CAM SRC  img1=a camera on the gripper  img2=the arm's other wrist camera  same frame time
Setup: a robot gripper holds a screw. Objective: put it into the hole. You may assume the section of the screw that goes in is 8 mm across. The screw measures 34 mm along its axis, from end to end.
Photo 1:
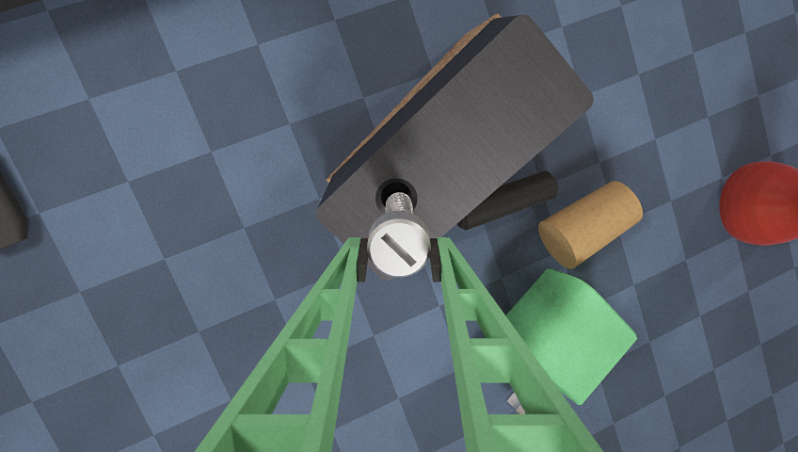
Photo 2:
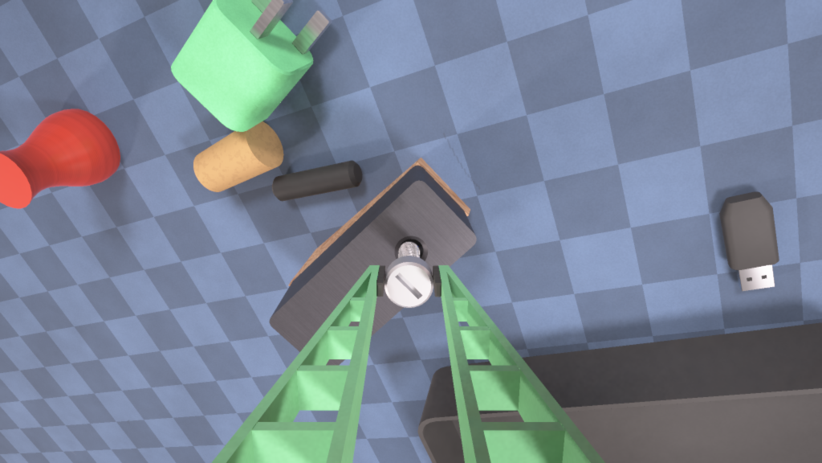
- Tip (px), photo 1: [399, 204]
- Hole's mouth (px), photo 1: [396, 198]
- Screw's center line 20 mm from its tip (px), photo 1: [399, 228]
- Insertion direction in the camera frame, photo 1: [0.00, -0.35, 0.93]
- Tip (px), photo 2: [409, 251]
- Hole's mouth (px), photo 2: [411, 252]
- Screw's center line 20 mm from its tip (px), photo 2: [409, 270]
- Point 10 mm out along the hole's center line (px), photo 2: [411, 260]
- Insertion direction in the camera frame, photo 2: [-0.01, -0.25, 0.97]
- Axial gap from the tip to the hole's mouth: 2.4 mm
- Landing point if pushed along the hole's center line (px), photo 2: [409, 249]
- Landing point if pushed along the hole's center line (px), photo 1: [399, 201]
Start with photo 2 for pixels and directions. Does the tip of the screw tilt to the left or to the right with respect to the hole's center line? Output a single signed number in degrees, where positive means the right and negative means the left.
0
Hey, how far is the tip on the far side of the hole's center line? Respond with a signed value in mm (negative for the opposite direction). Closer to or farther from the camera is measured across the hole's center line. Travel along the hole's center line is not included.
-1.0
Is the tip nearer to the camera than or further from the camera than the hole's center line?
Nearer
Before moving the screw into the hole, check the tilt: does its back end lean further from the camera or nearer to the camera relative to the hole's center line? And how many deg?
0°
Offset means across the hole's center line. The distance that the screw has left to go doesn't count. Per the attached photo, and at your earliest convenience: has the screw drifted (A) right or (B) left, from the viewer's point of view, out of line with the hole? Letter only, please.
B
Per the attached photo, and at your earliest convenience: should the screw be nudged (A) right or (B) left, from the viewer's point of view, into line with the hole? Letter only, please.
A
